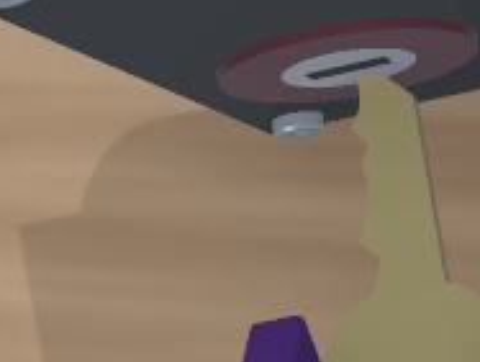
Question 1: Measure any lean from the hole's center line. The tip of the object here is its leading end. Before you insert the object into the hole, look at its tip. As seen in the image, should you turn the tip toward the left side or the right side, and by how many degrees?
The right side, 2 degrees
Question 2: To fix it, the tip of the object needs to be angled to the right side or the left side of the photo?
It needs to be angled to the right side.
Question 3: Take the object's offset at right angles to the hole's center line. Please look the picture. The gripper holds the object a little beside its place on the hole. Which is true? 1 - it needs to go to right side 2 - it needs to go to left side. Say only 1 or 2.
2
